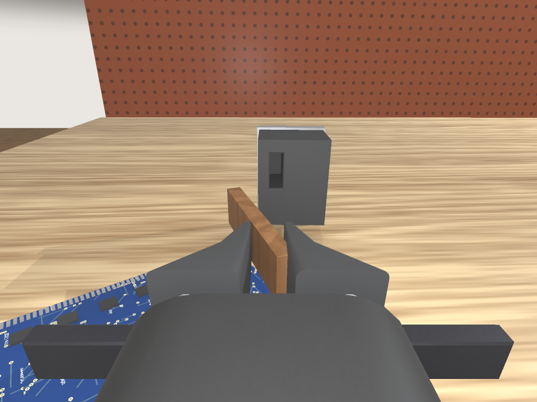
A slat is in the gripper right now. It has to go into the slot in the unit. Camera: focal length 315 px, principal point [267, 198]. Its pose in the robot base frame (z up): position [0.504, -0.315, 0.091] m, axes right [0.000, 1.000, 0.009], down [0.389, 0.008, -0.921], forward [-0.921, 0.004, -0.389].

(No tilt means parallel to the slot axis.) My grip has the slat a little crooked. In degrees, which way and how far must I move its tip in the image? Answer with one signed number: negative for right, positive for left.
-22°
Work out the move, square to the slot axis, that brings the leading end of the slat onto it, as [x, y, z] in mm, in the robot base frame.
[0.0, 20.4, 14.1]
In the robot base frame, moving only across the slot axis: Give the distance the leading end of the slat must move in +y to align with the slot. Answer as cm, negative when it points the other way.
+2.0
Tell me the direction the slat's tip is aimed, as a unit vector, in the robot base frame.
[-0.93, -0.37, 0.01]
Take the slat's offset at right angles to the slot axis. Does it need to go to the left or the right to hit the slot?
right
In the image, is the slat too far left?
Yes
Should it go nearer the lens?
Yes
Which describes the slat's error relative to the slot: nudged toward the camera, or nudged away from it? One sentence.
It's nudged away from the camera.
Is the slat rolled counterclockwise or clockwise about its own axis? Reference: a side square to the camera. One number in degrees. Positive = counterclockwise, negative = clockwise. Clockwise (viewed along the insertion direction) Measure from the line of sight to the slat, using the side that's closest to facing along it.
-29
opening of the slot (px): [276, 171]
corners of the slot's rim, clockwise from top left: [269, 153], [283, 153], [282, 188], [269, 188]
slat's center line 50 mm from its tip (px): [273, 261]
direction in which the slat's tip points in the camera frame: [-0.37, -0.38, 0.85]
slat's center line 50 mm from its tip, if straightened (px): [219, 265]
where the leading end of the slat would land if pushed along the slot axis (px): [236, 197]
